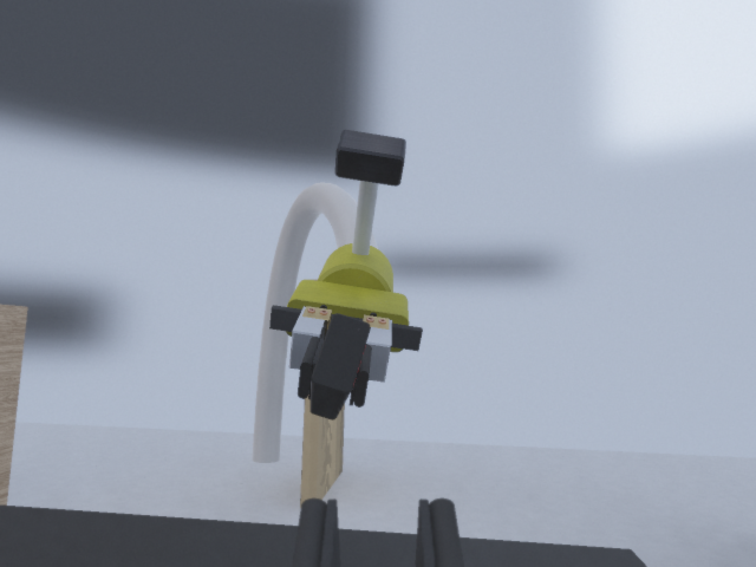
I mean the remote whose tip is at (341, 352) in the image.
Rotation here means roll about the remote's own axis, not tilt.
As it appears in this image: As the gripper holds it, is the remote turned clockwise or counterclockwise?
clockwise
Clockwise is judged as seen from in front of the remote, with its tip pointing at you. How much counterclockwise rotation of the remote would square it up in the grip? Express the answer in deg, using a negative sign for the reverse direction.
8
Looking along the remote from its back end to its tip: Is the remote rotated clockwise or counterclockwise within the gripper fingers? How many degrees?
counterclockwise, 8°
